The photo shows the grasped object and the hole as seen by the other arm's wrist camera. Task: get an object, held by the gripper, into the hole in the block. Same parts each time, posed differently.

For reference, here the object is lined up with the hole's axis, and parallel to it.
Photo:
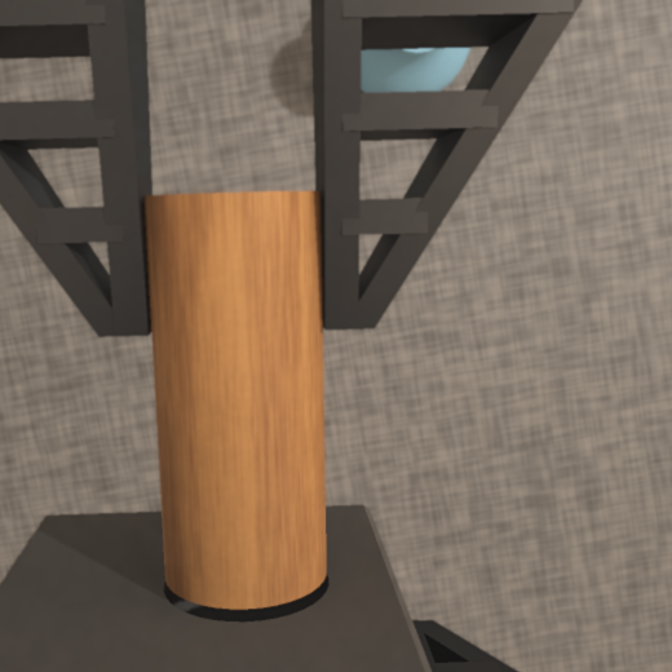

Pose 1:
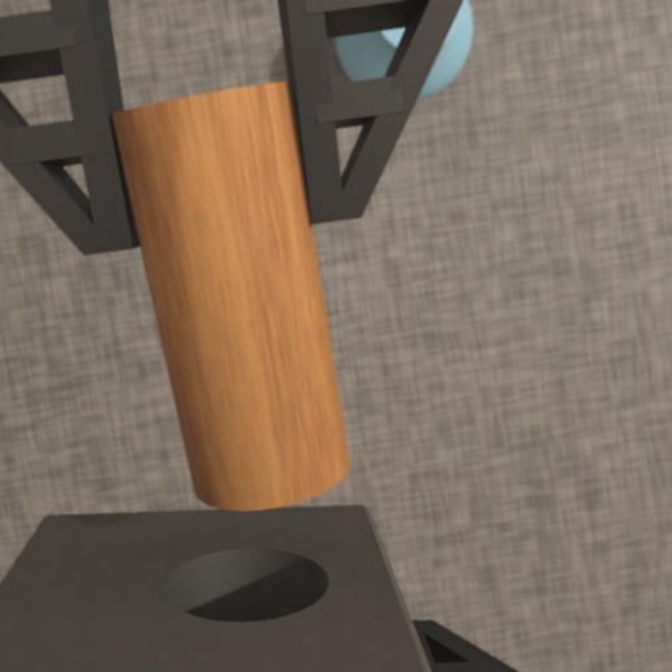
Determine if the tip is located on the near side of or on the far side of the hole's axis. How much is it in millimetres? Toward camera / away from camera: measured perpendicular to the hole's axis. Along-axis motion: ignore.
3.7 mm to the far side
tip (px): (271,473)
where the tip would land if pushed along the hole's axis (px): (274,566)
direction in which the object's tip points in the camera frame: [0.17, 0.94, 0.28]
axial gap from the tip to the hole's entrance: 10.9 mm

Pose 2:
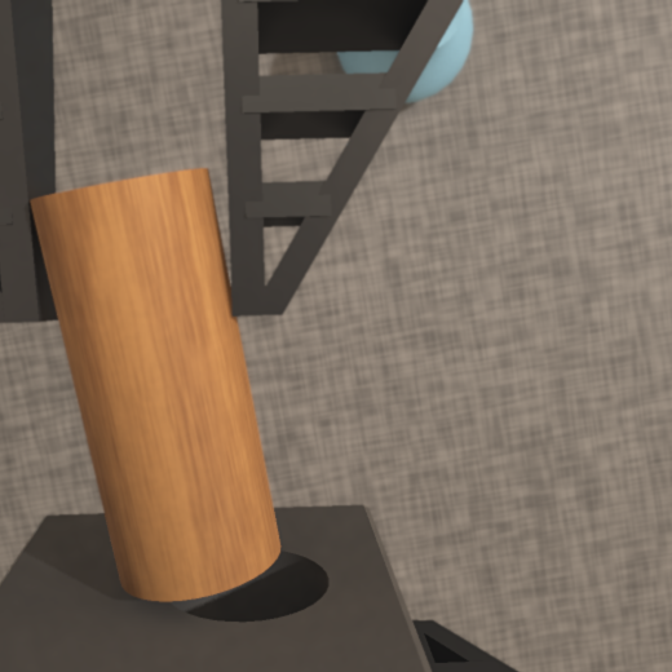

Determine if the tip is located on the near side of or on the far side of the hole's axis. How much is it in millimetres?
0.2 mm to the near side
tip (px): (200,560)
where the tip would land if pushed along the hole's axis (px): (202,585)
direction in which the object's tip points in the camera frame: [0.18, 0.96, 0.21]
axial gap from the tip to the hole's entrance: 2.8 mm

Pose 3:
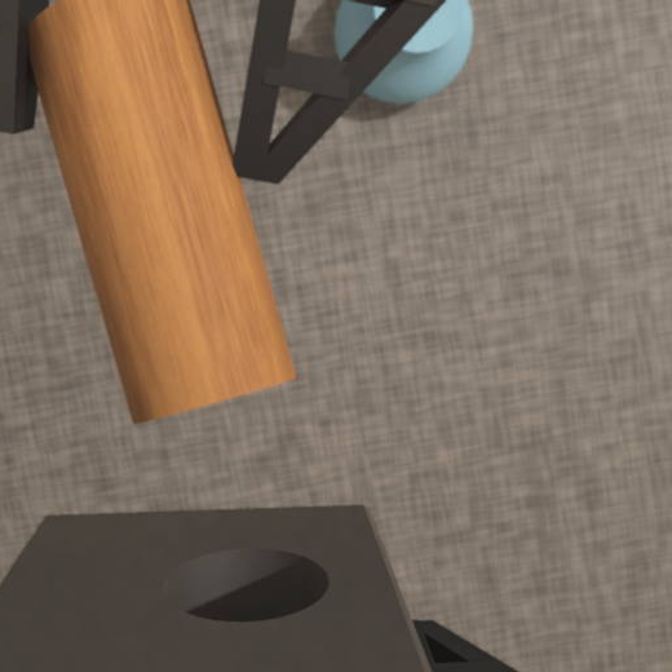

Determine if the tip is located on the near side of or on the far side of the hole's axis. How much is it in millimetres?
0.4 mm to the near side
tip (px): (215,400)
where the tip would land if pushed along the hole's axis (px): (222,584)
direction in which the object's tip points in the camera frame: [0.27, 0.96, 0.01]
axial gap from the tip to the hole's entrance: 20.4 mm

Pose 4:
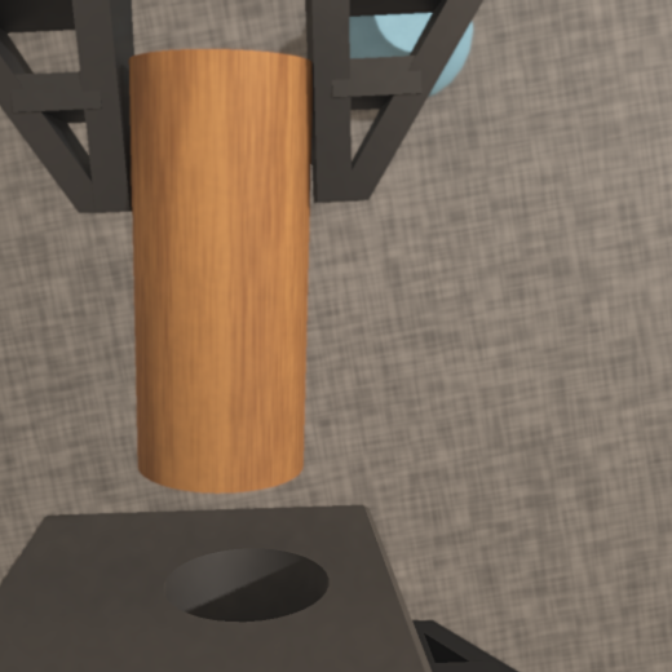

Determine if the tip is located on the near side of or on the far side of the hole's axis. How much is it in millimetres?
0.2 mm to the far side
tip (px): (221,463)
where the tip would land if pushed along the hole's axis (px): (225,581)
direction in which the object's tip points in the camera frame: [-0.02, 0.97, 0.22]
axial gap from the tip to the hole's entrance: 13.4 mm

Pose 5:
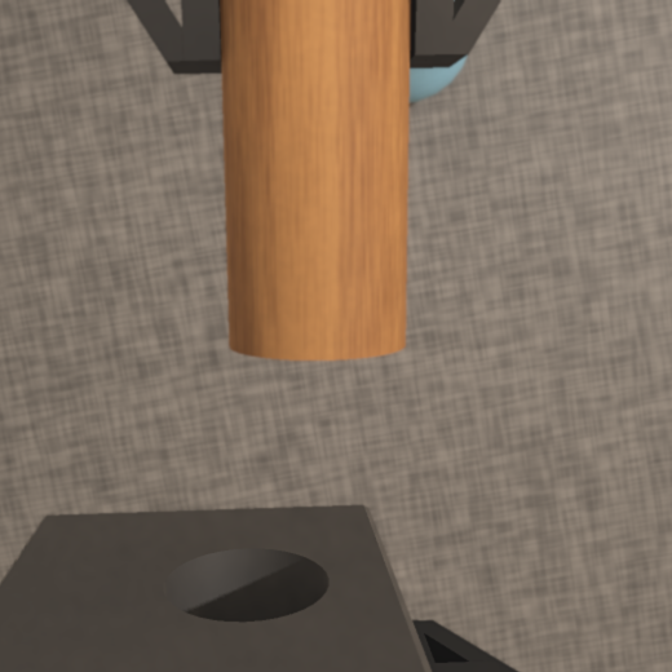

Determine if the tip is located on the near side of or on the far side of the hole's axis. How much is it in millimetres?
2.7 mm to the near side
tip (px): (316,344)
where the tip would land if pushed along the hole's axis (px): (321,591)
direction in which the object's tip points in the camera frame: [0.02, 0.98, 0.20]
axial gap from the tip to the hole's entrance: 26.3 mm

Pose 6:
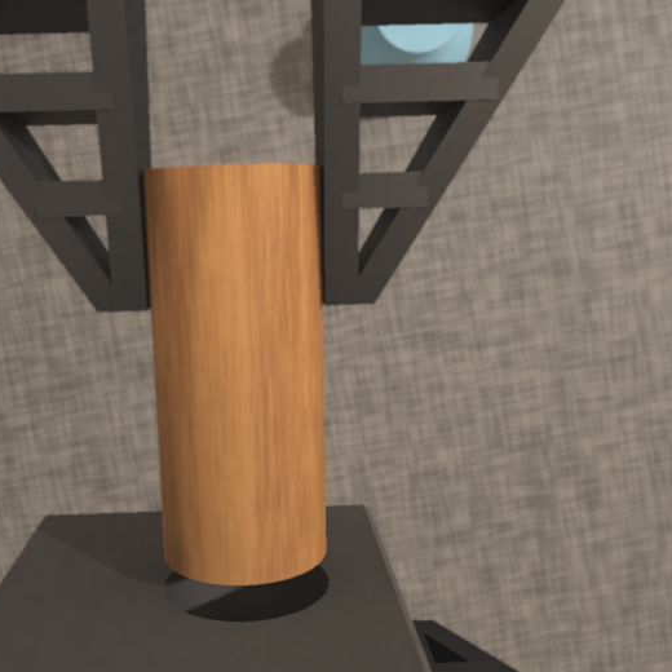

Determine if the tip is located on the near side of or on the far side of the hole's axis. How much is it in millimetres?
0.2 mm to the far side
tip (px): (245,549)
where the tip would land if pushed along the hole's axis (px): (246,581)
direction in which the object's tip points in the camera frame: [0.03, 0.98, 0.20]
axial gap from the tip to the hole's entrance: 3.7 mm

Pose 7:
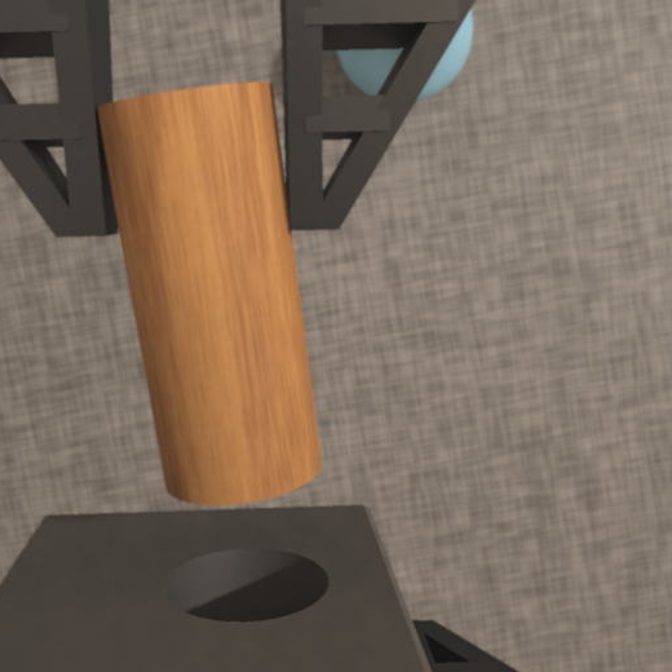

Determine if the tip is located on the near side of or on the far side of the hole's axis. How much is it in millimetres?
4.2 mm to the far side
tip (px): (243,472)
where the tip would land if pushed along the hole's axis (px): (246,565)
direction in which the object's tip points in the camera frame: [0.14, 0.96, 0.25]
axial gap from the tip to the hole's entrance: 11.1 mm
